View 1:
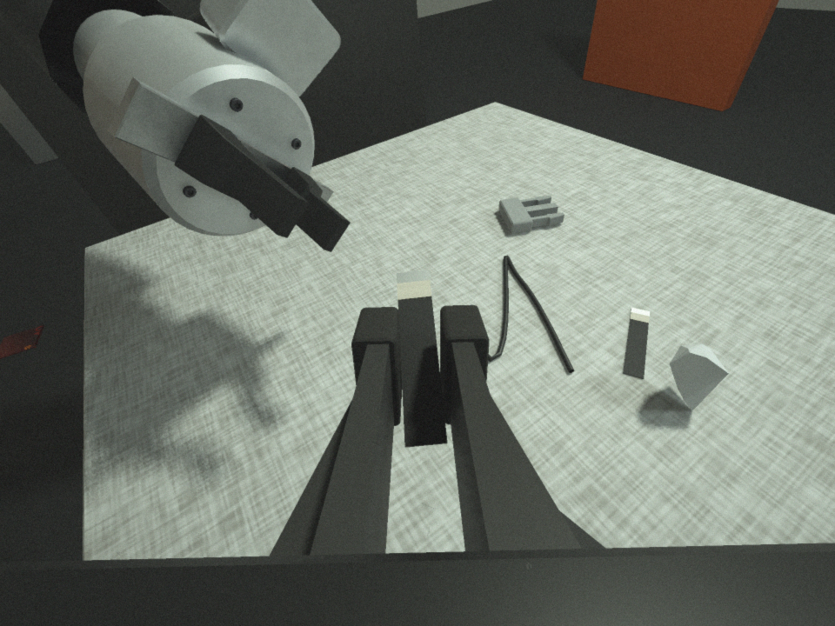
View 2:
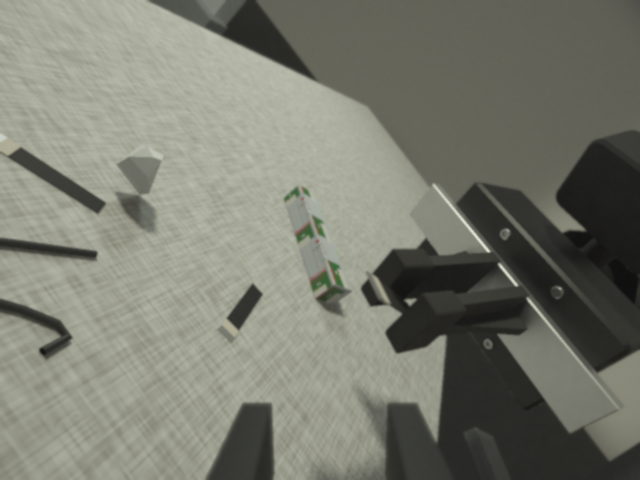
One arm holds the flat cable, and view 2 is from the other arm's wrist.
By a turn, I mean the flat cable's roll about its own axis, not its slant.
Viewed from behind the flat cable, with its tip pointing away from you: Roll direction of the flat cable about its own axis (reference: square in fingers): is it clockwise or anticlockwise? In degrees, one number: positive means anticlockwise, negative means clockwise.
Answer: +4
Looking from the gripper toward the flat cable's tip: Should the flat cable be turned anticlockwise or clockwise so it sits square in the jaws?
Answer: clockwise
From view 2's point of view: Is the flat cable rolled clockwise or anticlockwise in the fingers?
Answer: clockwise
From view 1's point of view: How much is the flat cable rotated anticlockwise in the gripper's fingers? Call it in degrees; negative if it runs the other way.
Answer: +4
